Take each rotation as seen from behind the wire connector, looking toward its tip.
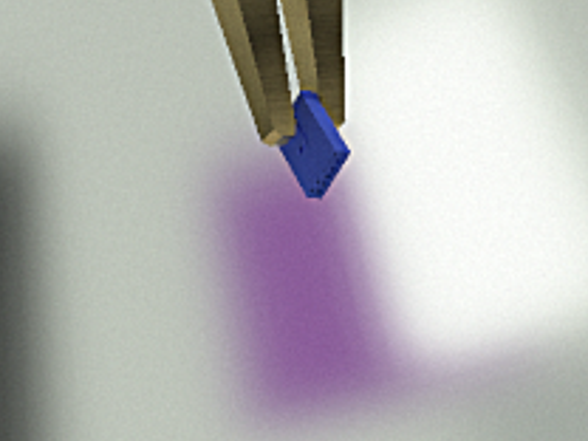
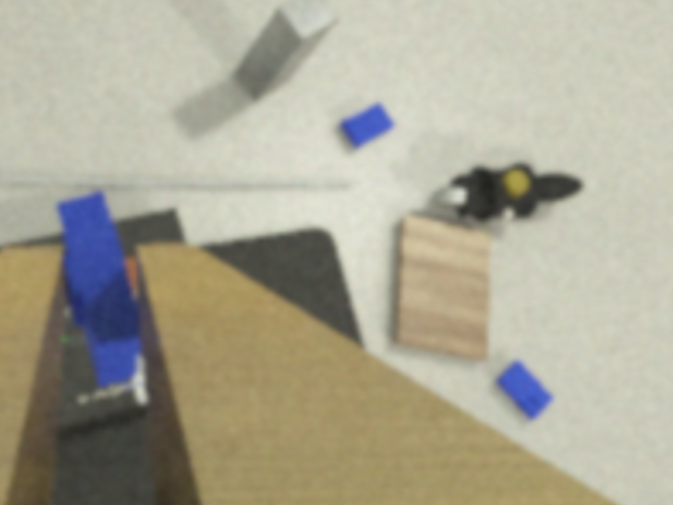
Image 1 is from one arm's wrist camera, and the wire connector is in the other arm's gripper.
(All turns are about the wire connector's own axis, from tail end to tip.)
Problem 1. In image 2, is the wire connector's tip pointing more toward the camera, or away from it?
away

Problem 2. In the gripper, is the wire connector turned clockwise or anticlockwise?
anticlockwise

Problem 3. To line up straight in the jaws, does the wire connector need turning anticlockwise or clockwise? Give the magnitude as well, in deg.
15° clockwise
